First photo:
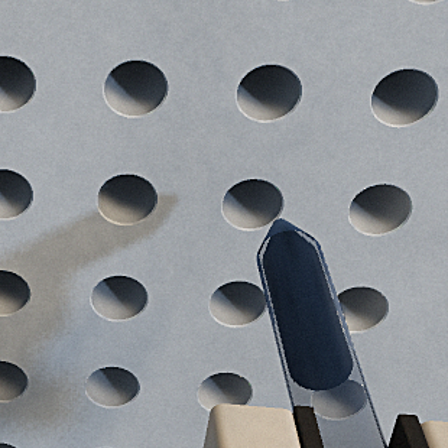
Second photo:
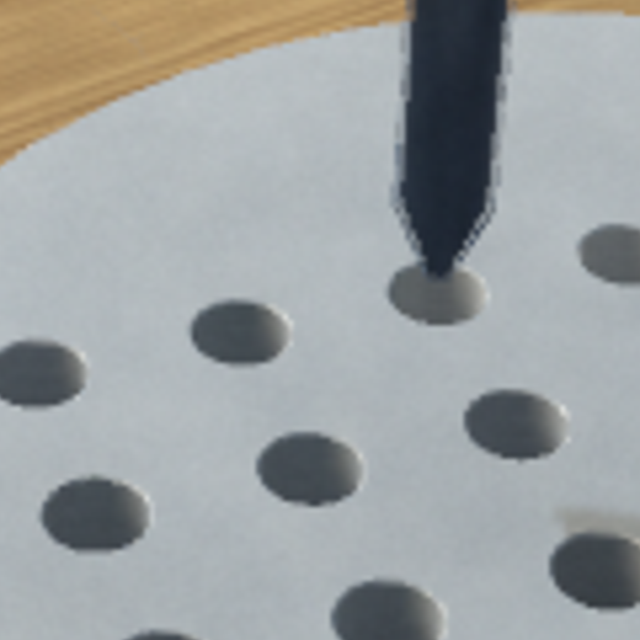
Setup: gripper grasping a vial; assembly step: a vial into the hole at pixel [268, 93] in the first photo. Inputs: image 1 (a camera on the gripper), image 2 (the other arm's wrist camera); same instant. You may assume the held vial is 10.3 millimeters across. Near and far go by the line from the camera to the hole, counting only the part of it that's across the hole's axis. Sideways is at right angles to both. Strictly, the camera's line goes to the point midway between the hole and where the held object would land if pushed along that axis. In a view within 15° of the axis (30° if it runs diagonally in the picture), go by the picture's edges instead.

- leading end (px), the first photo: (280, 224)
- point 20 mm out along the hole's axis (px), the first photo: (286, 149)
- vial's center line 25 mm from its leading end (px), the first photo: (307, 319)
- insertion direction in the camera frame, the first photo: [0.08, -0.50, 0.86]
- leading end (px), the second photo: (437, 276)
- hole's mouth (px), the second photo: (311, 467)
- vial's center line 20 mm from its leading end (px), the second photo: (450, 114)
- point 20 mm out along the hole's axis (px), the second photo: (317, 323)
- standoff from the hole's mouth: 22.9 mm
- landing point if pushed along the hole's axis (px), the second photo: (424, 442)
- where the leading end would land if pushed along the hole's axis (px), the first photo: (260, 156)
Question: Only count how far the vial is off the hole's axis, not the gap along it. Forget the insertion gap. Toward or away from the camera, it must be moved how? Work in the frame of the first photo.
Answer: Toward the camera
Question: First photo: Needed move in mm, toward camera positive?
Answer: 12.2 mm
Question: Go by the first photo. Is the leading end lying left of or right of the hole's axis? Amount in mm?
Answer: 4.6 mm left
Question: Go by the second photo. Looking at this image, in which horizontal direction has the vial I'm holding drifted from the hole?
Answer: To the right.
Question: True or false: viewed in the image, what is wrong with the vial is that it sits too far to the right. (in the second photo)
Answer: True
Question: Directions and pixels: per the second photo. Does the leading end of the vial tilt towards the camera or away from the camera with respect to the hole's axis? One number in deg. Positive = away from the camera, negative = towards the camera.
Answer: 0
